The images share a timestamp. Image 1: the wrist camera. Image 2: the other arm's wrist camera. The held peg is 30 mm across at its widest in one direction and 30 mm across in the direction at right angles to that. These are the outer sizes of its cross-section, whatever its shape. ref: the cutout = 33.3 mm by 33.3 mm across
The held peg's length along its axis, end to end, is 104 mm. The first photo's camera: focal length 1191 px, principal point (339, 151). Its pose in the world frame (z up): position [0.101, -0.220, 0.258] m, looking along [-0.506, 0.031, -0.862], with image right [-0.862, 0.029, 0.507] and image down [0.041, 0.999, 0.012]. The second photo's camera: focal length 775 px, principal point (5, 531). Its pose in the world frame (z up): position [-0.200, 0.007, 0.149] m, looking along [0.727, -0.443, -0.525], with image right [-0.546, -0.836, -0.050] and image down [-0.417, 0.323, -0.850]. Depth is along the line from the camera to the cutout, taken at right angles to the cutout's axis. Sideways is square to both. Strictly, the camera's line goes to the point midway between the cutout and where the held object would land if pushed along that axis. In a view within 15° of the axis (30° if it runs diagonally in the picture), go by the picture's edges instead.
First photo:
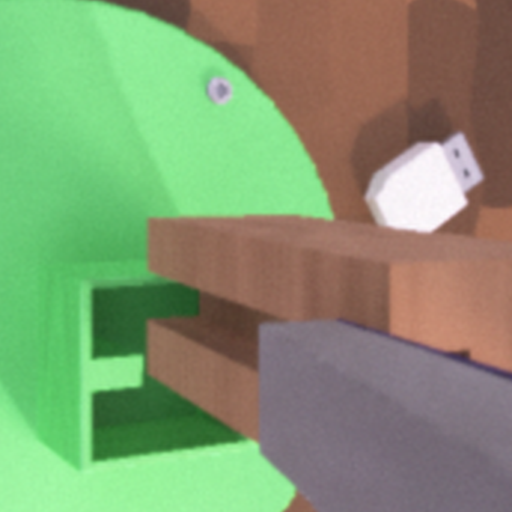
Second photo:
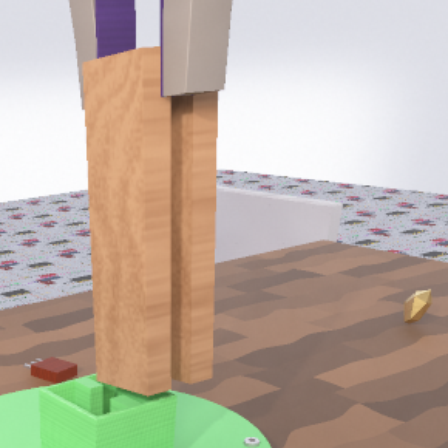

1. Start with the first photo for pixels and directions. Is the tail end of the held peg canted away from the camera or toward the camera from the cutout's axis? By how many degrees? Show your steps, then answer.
If it were straight, the held peg would be seen about 26° from end-on
It's seen about 20° from end-on
Its tail end leans 26 - 20 = 6° toward the camera, so its tip points away from the camera
Final answer: toward, 6°
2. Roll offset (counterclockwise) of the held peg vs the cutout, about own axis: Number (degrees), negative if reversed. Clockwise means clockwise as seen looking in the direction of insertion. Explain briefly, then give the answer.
Across its tip, its midline runs from (221, 215) to (221, 367)
Matched to the cutout, that would run from (221, 215) to (221, 367)
So it's rolled about 0°
Final answer: 0
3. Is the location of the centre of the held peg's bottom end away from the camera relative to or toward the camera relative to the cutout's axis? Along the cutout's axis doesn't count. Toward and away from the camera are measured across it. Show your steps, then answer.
The first photo: tip at (221, 291), cutout at (172, 367)
The second photo: tip at (153, 379), cutout at (106, 391)
Let g be the gap along the axis, d the offset away from the first photo's camera, and s the offset downward in the first photo
s ≈ -17.1 mm
In the first photo it looks 2.7 mm out along the axis: 0.42 g + 0.9 d + 0.08 s = 2.7
In the second photo it looks 4.4 mm out along the axis: 0.93 g - 0.35 d - 0.1 s = 4.4
Solving: g = 3.9 mm, d = 2.7 mm
Final answer: away
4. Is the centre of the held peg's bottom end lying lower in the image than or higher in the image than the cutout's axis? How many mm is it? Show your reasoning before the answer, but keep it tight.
Tip at (221, 291), cutout at (172, 367)
Gap along the axis ≈ 3.9 mm
Pushed straight in, it lands at (213, 289)
Its miss has a component of 87.5 px up in the image
Scale that way ≈ 5.12 px/mm
Offset = 87.5 / 5.12 = 17.1 mm
Final answer: higher, 17.1 mm
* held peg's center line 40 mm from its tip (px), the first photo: (297, 317)
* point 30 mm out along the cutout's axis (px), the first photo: (238, 396)
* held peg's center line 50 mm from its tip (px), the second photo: (151, 236)
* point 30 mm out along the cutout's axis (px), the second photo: (108, 311)
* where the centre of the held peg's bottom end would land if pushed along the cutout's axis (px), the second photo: (152, 389)
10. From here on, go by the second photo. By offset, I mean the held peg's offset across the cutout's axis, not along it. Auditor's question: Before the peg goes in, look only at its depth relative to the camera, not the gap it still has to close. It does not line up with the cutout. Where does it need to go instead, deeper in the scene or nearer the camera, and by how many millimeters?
Nearer the camera, 2.6 mm
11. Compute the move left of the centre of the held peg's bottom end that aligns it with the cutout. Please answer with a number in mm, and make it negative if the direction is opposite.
17.1
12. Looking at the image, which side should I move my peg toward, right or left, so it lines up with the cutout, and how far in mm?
Left, 17.1 mm
